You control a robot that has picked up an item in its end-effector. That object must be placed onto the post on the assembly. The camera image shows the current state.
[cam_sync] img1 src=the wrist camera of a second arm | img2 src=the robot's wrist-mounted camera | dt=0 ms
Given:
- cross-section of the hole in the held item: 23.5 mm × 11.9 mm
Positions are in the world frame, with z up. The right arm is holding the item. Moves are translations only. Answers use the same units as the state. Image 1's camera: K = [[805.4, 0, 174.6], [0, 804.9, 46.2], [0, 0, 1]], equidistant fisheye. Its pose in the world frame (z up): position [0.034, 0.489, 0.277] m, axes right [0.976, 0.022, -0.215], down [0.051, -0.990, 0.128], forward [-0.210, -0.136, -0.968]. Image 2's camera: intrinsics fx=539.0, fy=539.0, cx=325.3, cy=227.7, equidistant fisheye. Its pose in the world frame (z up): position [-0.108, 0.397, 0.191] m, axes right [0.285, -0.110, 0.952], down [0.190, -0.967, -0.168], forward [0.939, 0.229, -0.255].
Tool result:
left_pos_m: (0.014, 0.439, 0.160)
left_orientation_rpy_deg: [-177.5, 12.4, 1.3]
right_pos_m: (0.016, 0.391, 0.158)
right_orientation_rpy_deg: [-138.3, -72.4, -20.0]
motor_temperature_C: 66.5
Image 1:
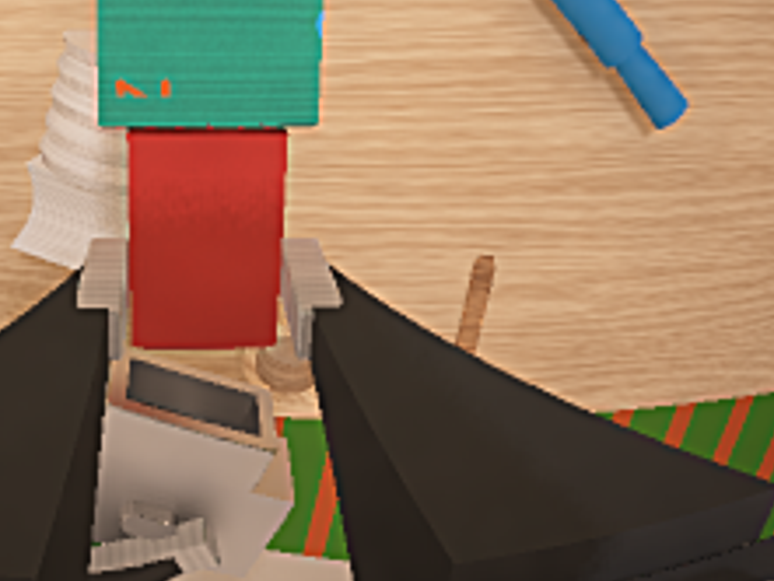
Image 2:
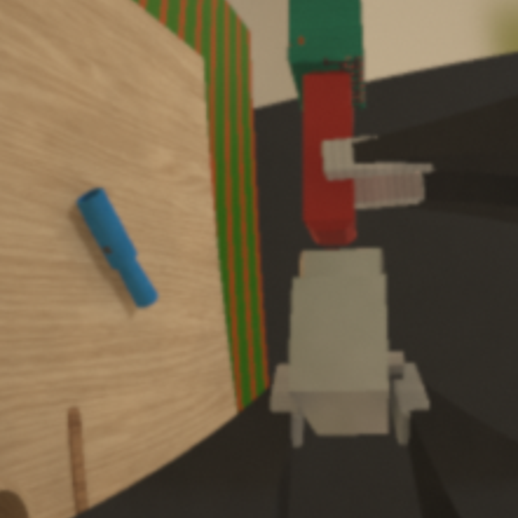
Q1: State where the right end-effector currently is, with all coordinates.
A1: (0.016, 0.391, 0.158)

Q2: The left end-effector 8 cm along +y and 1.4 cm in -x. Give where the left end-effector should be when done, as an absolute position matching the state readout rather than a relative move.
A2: (0.000, 0.519, 0.160)

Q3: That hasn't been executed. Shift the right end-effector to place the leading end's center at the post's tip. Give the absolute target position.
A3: (0.017, 0.402, 0.156)
